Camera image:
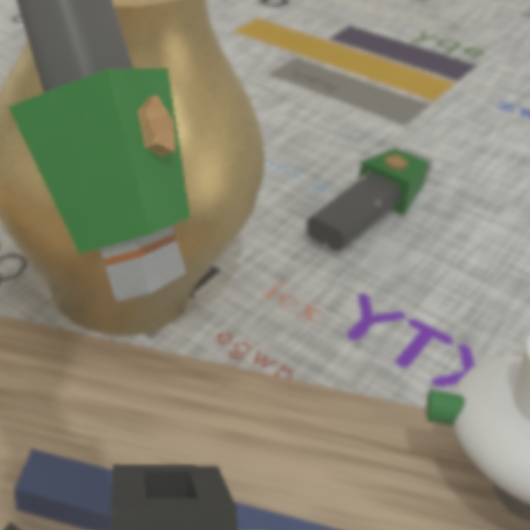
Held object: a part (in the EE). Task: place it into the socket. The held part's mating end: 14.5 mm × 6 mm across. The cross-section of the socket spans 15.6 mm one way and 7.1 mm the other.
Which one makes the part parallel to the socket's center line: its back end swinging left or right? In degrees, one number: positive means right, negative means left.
16

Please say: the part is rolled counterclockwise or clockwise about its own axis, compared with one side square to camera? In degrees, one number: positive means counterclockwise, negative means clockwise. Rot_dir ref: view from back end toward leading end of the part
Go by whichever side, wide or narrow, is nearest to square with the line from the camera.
-26

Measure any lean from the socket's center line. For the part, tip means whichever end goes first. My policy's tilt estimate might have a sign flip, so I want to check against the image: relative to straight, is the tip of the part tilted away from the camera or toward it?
The tip is tilted away from the camera.

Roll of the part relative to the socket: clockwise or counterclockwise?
Clockwise

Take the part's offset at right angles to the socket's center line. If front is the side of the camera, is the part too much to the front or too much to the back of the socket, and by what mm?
Too much to the back, 4.6 mm.

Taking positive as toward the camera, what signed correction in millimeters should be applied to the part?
+4.6 mm
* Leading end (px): (152, 287)
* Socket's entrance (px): (169, 484)
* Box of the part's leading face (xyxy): [118, 273, 184, 301]
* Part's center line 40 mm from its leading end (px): (79, 46)
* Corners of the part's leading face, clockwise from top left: (118, 301), (153, 281), (184, 273), (150, 293)
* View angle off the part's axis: 84°
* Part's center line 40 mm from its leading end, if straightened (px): (146, 38)
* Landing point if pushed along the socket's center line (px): (157, 476)
